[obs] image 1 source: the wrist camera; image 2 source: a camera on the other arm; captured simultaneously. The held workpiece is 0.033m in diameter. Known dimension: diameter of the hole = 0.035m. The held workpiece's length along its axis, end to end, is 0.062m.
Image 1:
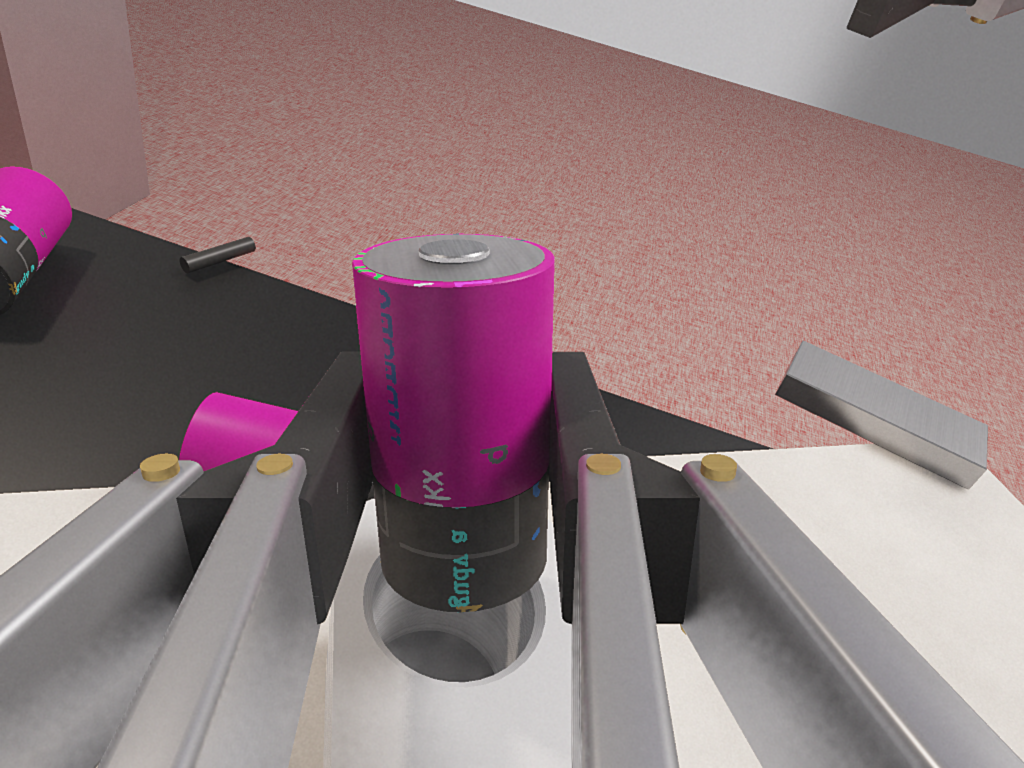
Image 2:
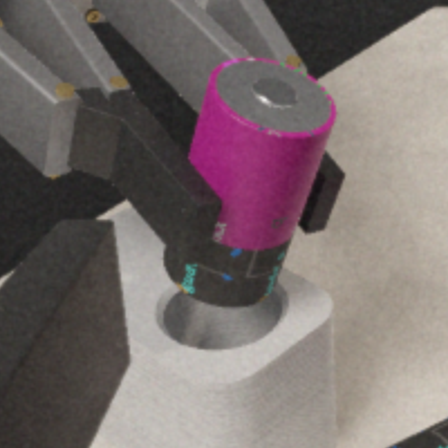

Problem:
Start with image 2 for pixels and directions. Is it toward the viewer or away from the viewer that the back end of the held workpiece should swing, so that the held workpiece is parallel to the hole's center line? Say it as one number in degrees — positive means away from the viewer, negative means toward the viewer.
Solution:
+8

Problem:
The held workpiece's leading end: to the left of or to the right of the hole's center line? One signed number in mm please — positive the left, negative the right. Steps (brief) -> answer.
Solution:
Lower end at [220, 267], hole at [222, 306]
Gap along the axis ≈ 14.4 mm
Pushed straight in, it lands at [224, 306]
Its miss has a component of 2.4 px to the right
Scale that way ≈ 3.44 px/mm
Offset = 2.4 / 3.44 = 0.7 mm
Answer: -0.7

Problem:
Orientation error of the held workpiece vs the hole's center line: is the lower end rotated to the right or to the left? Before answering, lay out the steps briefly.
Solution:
Lower end at [220, 267]
50 mm back along its center line: [263, 129]
If it were straight, that would be at [203, 113]
The difference has a component of 57.8 px to the right
At about 3.91 px/mm, that's 57.8 / 3.91 = 14.8 mm
Its back end leans asin(14.8 / 50) = 17° that way, so its lower end points to the left
Answer: Left
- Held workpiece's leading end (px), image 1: [464, 555]
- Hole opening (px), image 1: [456, 598]
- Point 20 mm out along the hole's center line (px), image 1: [472, 540]
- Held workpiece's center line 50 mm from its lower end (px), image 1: [456, 318]
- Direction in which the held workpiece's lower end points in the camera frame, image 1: [0.00, 0.91, 0.42]
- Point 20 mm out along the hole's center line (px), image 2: [216, 251]
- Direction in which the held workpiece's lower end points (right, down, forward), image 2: [-0.33, 0.71, 0.62]
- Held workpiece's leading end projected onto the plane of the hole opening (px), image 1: [453, 596]
